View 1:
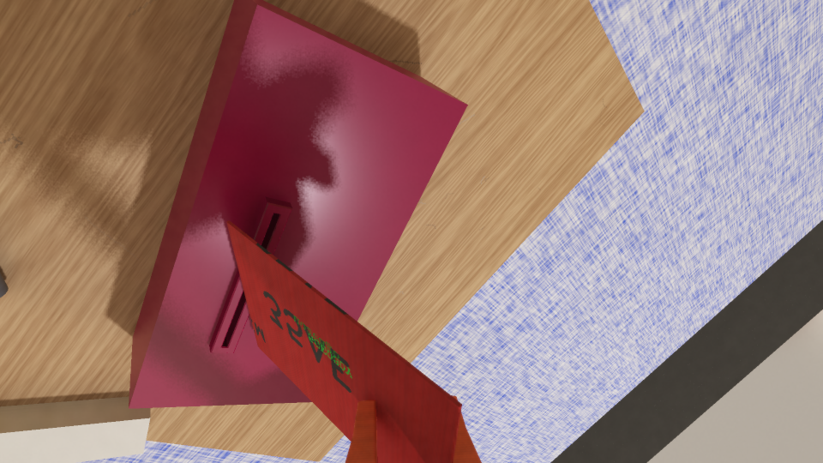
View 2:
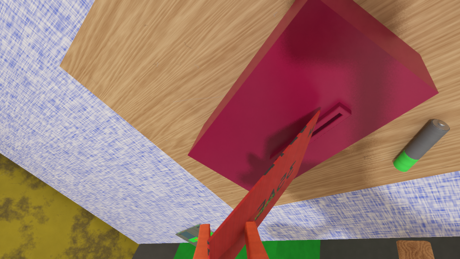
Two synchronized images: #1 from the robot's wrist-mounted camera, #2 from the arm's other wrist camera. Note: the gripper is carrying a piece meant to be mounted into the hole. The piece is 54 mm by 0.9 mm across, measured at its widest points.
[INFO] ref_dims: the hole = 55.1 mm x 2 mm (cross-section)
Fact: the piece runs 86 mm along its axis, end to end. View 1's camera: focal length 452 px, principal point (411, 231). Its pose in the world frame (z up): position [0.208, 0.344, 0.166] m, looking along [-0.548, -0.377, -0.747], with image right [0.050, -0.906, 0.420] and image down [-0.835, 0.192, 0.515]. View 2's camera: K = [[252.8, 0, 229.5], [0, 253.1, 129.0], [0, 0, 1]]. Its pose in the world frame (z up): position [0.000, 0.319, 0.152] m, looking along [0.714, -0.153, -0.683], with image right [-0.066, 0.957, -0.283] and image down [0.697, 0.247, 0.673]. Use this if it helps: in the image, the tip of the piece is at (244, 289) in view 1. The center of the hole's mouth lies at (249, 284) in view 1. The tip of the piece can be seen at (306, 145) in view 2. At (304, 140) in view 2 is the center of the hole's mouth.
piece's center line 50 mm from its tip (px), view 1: (344, 381)
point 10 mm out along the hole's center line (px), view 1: (254, 303)
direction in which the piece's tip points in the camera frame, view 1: [-0.73, -0.41, 0.55]
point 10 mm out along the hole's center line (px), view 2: (303, 153)
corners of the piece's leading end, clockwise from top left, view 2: (318, 111), (320, 112), (297, 172), (296, 171)
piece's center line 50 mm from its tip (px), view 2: (260, 205)
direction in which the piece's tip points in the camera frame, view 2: [0.62, -0.53, 0.58]
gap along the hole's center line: 3.0 mm
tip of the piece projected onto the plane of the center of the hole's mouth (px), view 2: (307, 142)
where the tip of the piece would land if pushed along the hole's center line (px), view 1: (243, 284)

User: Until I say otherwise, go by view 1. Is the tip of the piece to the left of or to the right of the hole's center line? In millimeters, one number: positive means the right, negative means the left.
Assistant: -1.7

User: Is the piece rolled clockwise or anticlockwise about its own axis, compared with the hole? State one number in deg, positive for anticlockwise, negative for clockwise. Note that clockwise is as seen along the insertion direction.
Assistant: 28

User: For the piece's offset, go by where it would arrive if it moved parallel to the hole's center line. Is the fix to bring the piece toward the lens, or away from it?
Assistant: Away from the lens, 0.8 mm.

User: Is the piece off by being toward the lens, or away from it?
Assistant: Toward the lens, 0.8 mm.

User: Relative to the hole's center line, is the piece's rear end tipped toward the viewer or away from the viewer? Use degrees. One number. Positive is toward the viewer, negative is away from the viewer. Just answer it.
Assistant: -1

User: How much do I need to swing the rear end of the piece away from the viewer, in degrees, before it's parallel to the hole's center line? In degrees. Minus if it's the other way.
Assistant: -1

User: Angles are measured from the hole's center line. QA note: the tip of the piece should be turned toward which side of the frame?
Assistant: Right

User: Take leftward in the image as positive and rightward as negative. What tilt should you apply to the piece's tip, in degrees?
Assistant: -22°

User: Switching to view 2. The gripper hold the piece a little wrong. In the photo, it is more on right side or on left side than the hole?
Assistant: Right side

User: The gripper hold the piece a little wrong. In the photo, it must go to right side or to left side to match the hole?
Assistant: Left side

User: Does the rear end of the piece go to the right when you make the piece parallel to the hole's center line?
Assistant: yes

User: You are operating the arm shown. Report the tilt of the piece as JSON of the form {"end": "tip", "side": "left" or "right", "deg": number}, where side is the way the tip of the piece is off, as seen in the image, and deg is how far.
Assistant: {"end": "tip", "side": "right", "deg": 21}
